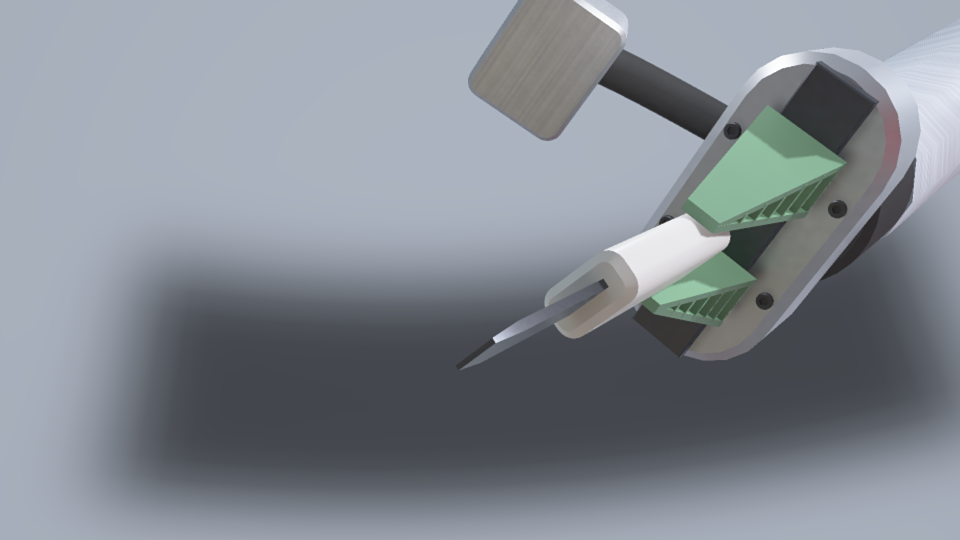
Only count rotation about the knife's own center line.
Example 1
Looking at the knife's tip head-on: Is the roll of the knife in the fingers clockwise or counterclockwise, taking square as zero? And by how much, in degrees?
Clockwise, 18°
